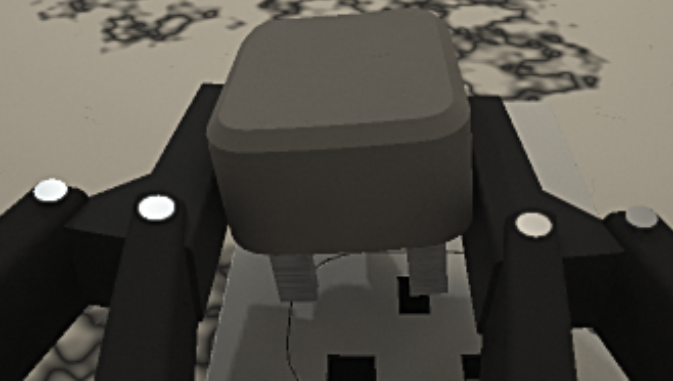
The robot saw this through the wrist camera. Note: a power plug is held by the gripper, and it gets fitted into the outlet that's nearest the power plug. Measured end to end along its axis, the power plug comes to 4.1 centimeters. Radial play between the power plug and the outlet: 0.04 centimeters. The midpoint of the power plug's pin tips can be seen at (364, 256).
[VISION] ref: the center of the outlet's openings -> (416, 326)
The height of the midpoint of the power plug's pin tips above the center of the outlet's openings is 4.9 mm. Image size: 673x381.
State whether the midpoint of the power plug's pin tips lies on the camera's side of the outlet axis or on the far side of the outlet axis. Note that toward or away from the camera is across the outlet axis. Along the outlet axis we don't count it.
far side

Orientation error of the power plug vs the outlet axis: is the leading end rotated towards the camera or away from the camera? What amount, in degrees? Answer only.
towards, 2°

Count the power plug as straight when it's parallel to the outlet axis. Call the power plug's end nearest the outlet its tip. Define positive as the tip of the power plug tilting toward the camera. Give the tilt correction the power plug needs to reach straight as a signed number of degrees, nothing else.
-2

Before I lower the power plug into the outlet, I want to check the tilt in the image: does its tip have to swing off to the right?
No

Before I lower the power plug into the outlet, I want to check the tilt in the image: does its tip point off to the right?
Yes

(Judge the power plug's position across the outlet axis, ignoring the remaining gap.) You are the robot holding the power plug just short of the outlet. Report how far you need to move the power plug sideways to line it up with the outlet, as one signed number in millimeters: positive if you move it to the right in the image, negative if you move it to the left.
+10.5 mm

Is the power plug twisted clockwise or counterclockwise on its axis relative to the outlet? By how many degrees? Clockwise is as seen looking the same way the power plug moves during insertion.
clockwise, 1°
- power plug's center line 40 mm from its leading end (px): (339, 69)
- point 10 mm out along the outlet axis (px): (421, 290)
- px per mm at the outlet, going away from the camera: 4.3
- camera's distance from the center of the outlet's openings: 12.4 cm
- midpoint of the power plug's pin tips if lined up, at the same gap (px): (418, 309)
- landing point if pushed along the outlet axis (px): (363, 273)
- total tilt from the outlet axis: 9°
